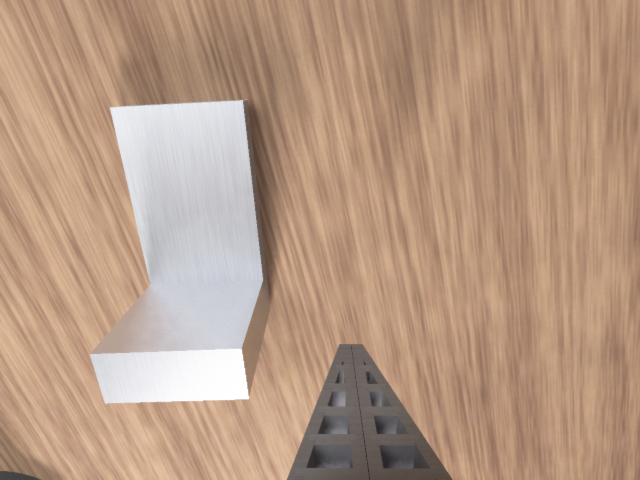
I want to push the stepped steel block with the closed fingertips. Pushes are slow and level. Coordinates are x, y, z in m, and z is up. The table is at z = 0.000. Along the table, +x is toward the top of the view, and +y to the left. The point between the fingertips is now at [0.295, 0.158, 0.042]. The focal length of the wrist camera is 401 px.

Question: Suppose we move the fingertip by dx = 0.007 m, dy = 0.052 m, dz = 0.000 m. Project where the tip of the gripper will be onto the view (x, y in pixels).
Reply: [214, 334]

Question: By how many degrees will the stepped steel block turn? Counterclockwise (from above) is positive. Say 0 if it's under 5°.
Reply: -14

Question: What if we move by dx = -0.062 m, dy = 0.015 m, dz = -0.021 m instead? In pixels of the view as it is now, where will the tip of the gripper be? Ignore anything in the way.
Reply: [313, 428]

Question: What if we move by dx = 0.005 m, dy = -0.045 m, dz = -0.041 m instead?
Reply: [440, 288]
